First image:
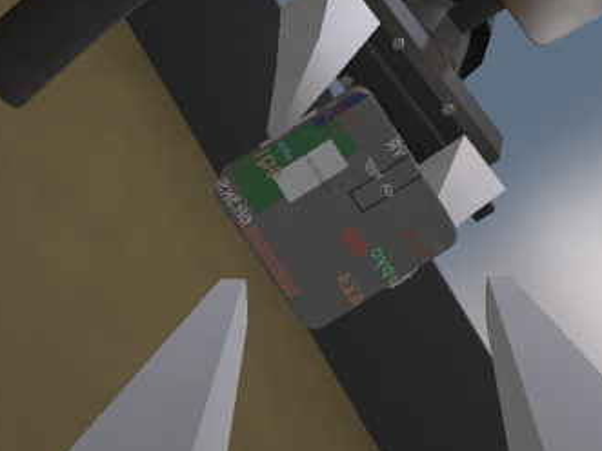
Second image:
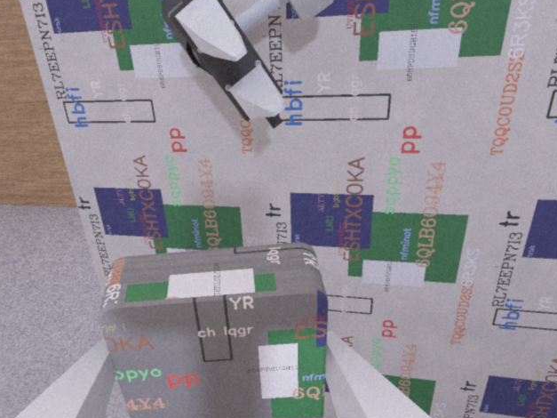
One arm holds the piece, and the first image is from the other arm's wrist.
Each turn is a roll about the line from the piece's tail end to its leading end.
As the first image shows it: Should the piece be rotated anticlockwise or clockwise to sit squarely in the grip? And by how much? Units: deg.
anticlockwise, 5°
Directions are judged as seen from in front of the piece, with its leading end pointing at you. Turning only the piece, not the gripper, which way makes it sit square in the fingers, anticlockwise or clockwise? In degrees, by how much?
anticlockwise, 5°
